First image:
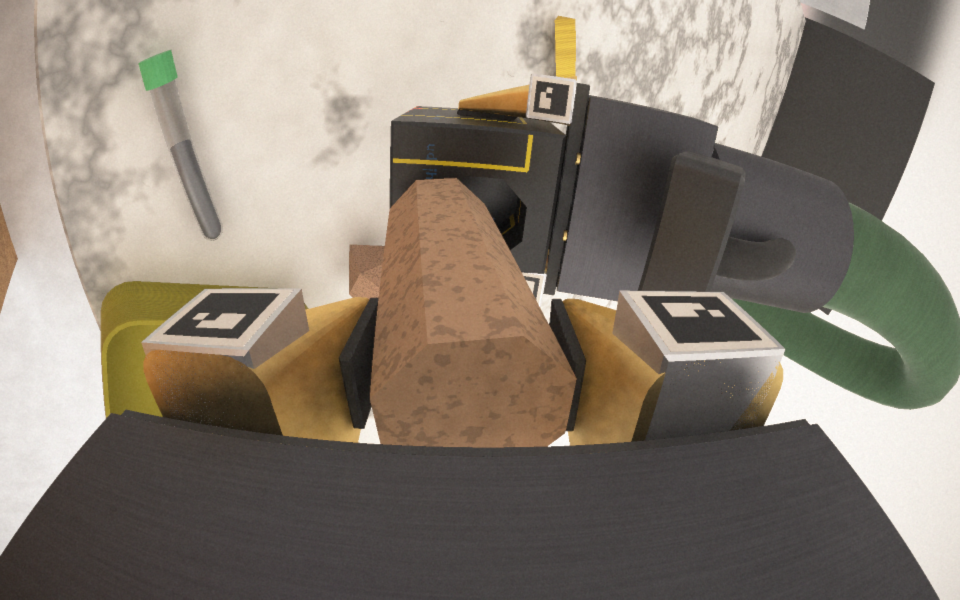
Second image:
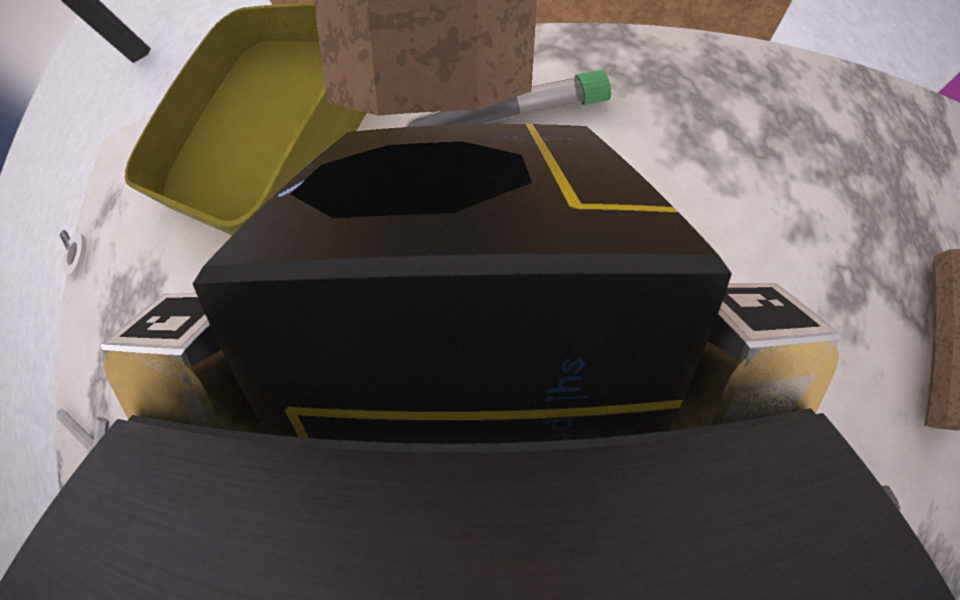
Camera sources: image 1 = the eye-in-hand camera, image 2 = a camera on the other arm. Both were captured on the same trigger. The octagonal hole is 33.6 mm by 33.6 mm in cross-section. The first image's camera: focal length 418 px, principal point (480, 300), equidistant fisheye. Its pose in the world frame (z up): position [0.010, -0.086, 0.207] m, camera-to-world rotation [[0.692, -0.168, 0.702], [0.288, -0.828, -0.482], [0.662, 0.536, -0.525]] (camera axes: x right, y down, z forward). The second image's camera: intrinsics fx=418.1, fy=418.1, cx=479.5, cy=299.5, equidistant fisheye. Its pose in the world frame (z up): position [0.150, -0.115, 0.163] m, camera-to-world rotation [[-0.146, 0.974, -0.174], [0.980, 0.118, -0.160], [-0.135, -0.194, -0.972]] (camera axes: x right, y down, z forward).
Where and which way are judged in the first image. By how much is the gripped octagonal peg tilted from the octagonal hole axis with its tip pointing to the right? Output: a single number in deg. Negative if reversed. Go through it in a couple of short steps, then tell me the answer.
Tip at (437, 224)
50 mm back along its center line: (451, 296)
If it were straight, that would be at (418, 299)
The difference has a component of 32.7 px to the right
At about 4.15 px/mm, that's 32.7 / 4.15 = 7.9 mm
Its tail end leans asin(7.9 / 50) = 9° that way, so its tip points to the left
So: -9
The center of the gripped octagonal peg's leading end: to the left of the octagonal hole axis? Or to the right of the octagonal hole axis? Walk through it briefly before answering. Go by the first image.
Tip at (437, 224), octagonal hole at (480, 220)
Gap along the axis ≈ 11.4 mm
Pushed straight in, it lands at (440, 213)
Its miss has a component of 39.8 px to the left
Scale that way ≈ 2.69 px/mm
Offset = 39.8 / 2.69 = 14.8 mm
So: left
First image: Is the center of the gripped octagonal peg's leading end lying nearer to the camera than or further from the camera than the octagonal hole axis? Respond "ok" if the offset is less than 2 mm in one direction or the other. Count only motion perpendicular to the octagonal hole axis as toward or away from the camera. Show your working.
The first image: tip at (437, 224), octagonal hole at (480, 220)
The second image: tip at (429, 83), octagonal hole at (412, 169)
Let g be the gap along the axis, d the offset away from the first image's camera, and s the offset to the right in the first image
s ≈ -14.8 mm
In the first image it looks 1.5 mm out along the axis: 0.35 g + 0.93 d + 0.13 s = 1.5
In the second image it looks 15.0 mm out along the axis: 0.96 g + 0.07 d - 0.28 s = 15.0
Solving: g = 11.4 mm, d = -0.6 mm
So: ok
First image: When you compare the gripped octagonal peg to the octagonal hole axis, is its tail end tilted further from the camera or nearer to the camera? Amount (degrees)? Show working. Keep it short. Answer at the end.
Tip at (437, 224)
50 mm back along its center line: (451, 296)
If it were straight, that would be at (418, 299)
The difference has a component of 5.6 px nearer to the camera
At about 3.55 px/mm, that's 5.6 / 3.55 = 1.6 mm
Its tail end leans asin(1.6 / 50) = 2° that way, so its tip points further from the camera
So: 2° nearer
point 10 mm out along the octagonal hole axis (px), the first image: (479, 230)
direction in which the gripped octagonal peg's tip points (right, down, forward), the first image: [-0.15, -0.51, 0.85]
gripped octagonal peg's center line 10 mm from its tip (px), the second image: (427, 27)
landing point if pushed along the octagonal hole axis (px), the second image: (433, 145)
